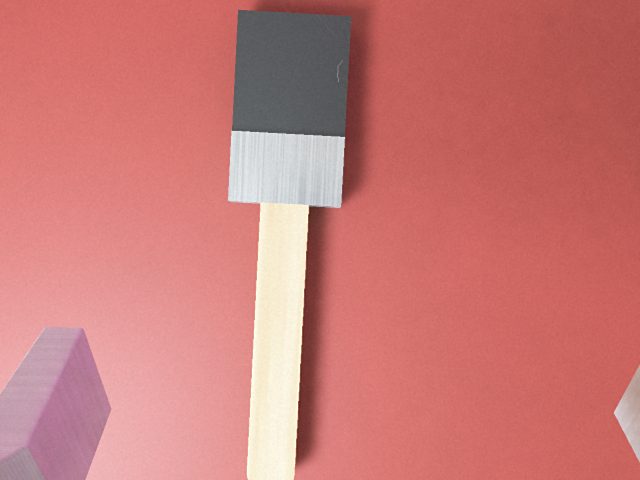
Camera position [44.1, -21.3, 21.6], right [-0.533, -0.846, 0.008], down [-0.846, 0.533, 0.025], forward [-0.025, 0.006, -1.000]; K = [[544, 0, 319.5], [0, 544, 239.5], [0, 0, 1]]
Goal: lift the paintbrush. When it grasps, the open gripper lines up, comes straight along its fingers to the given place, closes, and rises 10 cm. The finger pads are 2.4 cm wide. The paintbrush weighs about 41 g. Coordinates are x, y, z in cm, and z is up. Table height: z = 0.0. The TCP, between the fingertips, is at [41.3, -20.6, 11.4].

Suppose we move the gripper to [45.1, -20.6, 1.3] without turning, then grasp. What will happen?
It's held firmly, and lifts cleanly.
